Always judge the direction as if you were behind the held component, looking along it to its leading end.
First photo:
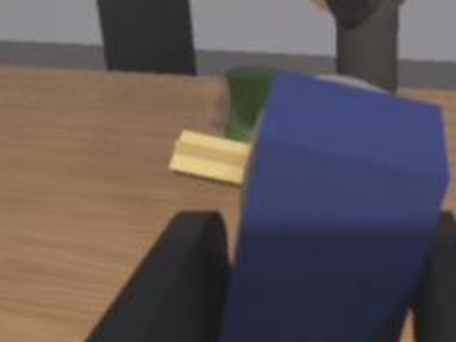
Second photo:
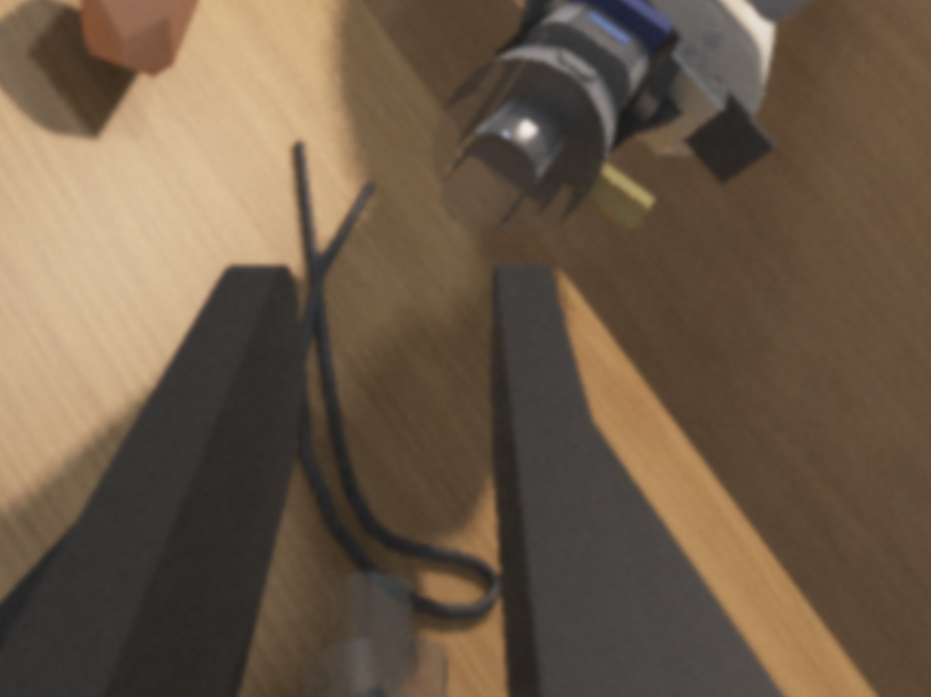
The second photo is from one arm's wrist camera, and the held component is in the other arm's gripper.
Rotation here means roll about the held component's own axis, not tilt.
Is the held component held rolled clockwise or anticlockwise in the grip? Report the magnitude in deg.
clockwise, 13.0°

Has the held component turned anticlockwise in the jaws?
no

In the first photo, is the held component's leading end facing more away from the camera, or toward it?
away
